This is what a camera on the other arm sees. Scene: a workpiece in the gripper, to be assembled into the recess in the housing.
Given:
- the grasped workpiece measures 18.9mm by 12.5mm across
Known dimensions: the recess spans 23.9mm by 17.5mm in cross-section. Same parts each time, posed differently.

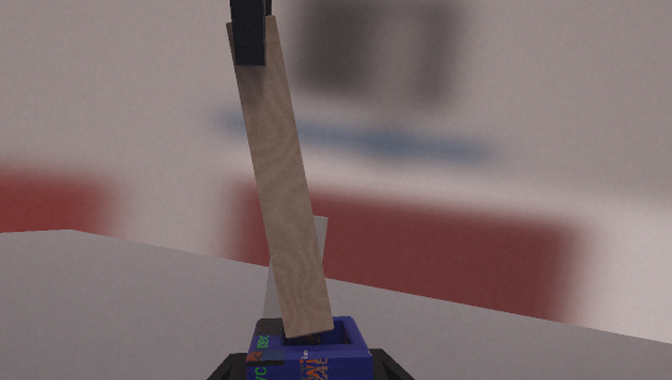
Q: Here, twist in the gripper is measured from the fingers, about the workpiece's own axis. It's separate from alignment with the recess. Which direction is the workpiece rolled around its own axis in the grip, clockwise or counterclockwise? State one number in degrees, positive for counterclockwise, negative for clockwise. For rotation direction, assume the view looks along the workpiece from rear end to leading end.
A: +3

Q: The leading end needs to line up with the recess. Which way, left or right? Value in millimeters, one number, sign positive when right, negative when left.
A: +1.6

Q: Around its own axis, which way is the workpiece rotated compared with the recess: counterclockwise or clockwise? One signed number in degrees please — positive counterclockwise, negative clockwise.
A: 0

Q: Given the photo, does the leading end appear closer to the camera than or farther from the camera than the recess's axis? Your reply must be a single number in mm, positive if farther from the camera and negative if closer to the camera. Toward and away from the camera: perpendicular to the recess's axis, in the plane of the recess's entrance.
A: -2.1

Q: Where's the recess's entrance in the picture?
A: [315, 330]

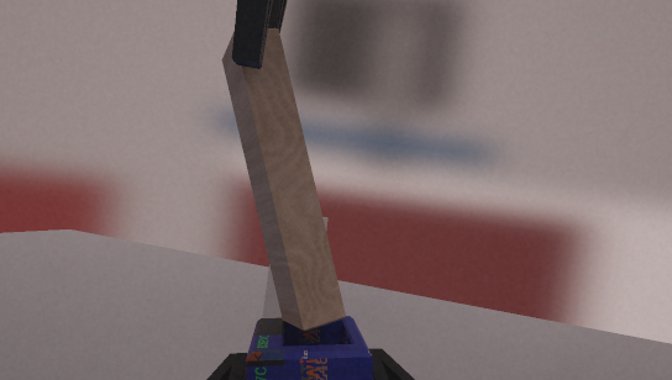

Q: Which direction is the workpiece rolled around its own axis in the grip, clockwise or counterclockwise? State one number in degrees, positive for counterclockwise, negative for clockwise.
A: +19

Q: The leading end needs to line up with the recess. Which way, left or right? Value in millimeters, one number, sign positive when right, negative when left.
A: +0.5

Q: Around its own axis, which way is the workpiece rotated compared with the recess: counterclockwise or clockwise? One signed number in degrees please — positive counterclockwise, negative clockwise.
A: +19

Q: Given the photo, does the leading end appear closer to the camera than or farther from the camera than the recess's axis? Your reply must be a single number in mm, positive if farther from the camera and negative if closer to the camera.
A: +2.9

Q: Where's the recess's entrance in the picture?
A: [315, 330]

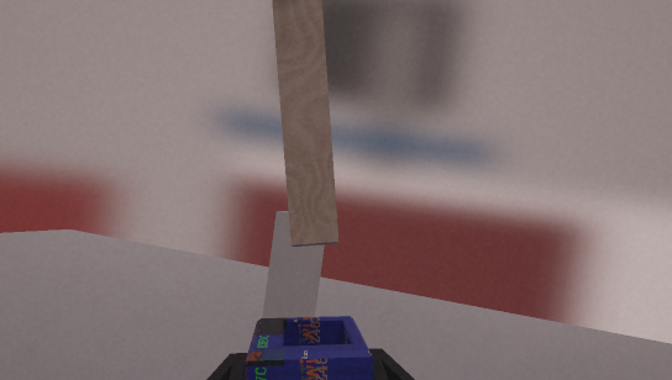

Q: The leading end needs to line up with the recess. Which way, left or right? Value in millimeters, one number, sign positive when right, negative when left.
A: +0.1

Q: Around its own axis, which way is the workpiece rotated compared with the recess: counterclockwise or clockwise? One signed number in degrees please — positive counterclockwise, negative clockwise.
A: 0

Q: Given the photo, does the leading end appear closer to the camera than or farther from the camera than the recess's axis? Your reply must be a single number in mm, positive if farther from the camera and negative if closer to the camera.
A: +1.9

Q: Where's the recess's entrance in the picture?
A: [315, 330]

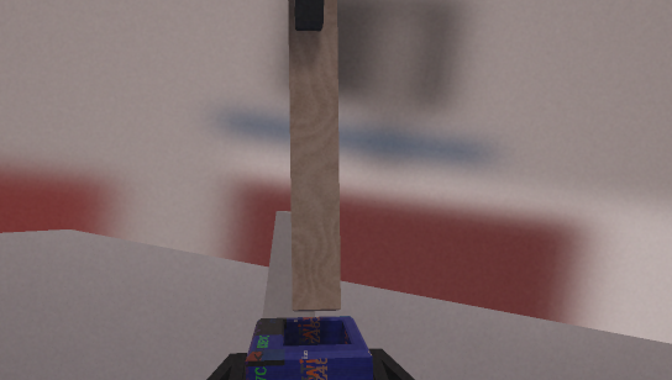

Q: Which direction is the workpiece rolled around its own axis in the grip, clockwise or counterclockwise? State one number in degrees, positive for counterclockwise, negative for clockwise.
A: 0

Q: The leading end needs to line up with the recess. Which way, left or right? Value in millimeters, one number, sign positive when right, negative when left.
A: 0.0

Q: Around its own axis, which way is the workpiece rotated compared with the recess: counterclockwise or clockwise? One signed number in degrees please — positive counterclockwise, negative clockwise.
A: 0

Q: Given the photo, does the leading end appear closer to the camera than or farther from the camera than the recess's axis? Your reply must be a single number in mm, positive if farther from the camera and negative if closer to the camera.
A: 0.0

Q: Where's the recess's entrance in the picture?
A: [315, 330]

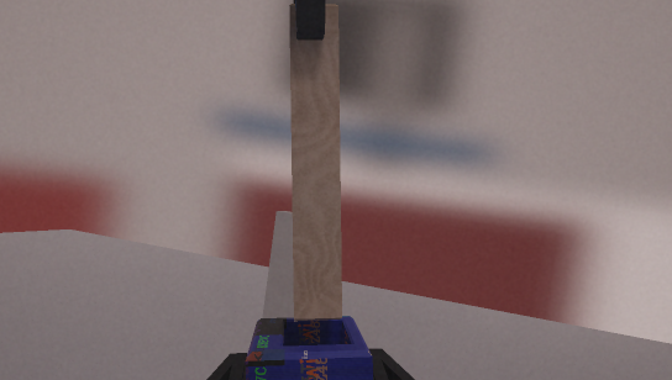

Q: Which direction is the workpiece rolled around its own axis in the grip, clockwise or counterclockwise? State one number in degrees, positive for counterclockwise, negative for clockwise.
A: 0

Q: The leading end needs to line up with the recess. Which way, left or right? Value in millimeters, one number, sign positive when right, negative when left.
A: -0.3

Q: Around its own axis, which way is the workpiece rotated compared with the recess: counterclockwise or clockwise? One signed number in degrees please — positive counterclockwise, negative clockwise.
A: 0

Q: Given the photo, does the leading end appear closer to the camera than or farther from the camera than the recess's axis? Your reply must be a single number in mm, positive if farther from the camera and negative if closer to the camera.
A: +0.2

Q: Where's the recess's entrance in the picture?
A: [315, 330]

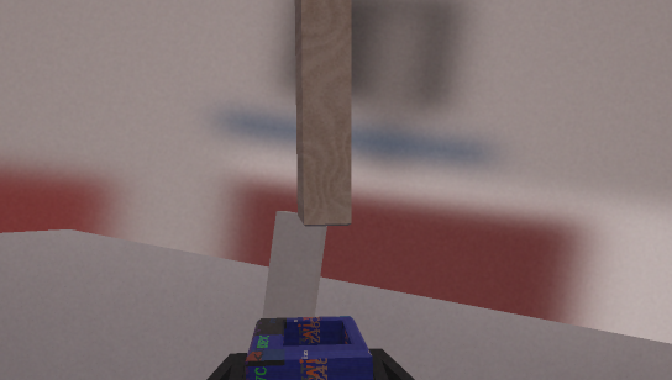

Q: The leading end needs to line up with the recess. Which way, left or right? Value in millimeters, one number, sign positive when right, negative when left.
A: -2.5

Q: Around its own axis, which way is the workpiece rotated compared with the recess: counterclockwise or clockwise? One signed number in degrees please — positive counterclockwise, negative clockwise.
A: +4

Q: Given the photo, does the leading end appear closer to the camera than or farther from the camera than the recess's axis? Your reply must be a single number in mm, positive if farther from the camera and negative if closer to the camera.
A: +0.8

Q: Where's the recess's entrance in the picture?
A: [315, 330]

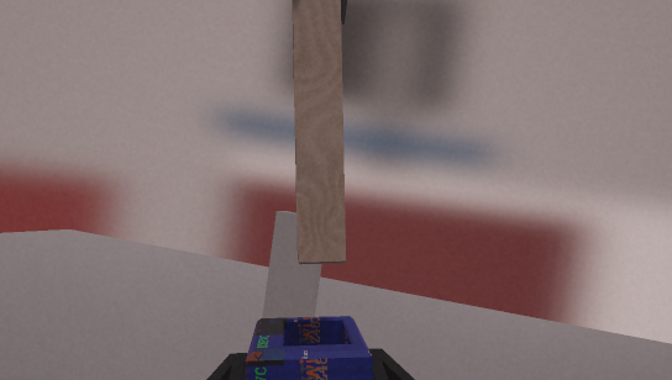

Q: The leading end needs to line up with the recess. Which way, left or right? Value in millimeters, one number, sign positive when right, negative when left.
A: -1.6

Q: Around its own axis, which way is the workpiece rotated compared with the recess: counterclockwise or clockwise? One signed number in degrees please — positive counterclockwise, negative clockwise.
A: 0

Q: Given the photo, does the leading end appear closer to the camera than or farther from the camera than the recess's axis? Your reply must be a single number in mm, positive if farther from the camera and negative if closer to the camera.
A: +1.4

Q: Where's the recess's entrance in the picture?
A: [315, 330]

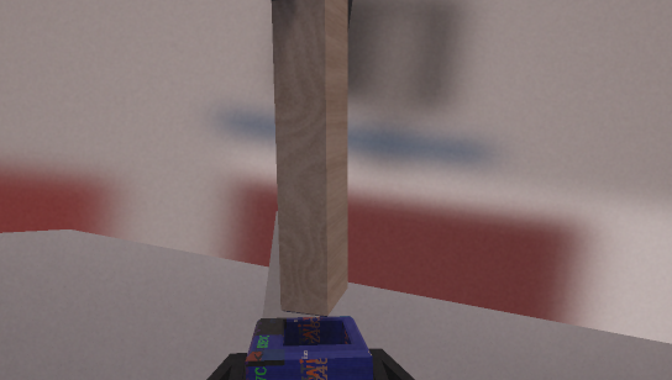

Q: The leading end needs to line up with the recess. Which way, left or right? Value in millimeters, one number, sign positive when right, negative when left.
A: -0.3

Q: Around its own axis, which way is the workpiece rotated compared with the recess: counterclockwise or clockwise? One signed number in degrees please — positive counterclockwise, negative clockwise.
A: -22

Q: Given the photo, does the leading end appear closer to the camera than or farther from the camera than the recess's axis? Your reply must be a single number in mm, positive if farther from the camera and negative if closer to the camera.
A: -3.7

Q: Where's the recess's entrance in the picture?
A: [315, 330]
